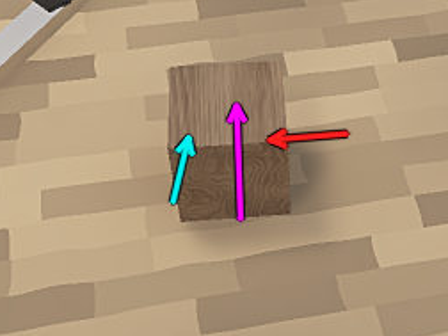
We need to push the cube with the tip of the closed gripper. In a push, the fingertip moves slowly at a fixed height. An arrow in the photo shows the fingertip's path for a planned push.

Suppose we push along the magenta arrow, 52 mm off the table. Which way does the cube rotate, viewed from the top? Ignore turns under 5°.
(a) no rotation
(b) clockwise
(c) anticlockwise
c
